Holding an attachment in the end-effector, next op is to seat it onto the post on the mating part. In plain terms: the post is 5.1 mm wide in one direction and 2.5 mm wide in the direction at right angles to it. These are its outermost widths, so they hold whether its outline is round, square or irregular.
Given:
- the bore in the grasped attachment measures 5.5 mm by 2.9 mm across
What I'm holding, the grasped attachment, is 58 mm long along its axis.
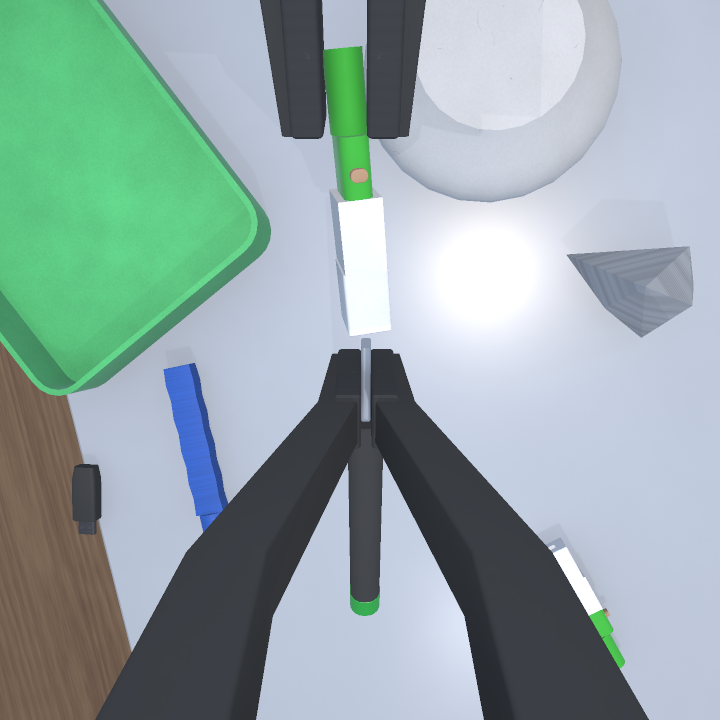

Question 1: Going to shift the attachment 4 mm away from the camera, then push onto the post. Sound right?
No. Tilt the attachment's rear end 5° right and 3° toward the camera, pivoting on its leading end. Turn it 10° clockwise, as seen from its rear end. Then make that move, and guide it straight on.

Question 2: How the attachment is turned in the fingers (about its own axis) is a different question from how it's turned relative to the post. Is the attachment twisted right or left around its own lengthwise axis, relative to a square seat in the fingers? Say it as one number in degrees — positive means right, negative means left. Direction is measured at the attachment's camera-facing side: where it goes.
10

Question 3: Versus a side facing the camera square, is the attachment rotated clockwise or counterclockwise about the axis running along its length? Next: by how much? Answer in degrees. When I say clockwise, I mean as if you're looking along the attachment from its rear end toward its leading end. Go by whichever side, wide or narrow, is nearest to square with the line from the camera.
Counterclockwise, 8°

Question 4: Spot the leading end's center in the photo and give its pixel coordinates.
(366, 323)

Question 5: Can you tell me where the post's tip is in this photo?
(366, 342)

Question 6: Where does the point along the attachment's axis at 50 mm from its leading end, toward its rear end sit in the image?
(346, 96)

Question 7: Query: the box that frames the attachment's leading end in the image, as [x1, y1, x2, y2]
[341, 309, 392, 337]

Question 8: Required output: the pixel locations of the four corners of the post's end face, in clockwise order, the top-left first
(361, 338), (370, 338), (371, 348), (361, 348)

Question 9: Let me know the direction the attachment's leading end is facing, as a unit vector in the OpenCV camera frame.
[0.08, 0.87, 0.49]

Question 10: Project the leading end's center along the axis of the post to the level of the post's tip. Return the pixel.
(365, 351)
